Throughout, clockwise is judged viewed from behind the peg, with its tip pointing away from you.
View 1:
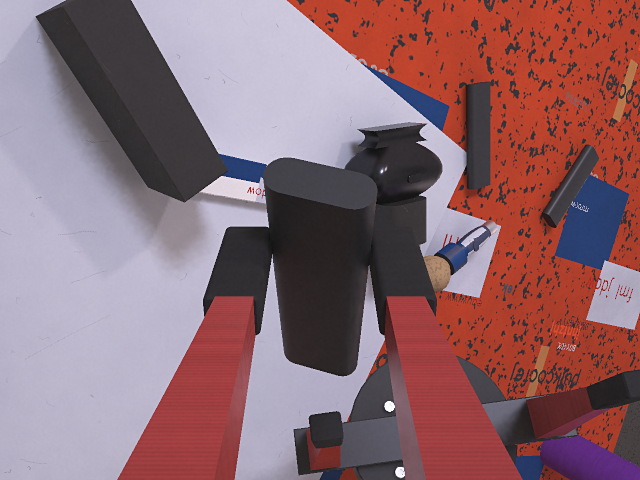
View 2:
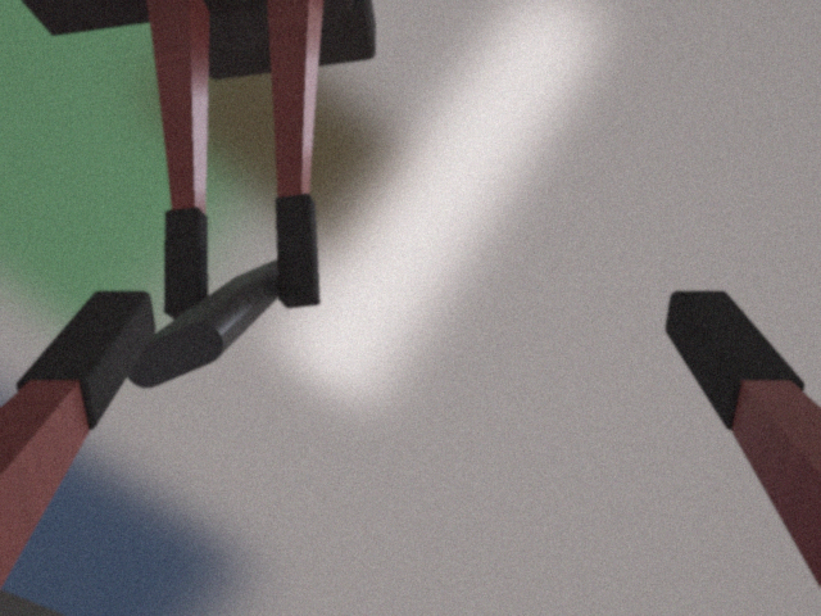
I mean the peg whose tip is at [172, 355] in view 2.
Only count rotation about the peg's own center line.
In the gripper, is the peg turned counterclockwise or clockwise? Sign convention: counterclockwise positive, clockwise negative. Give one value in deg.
-17
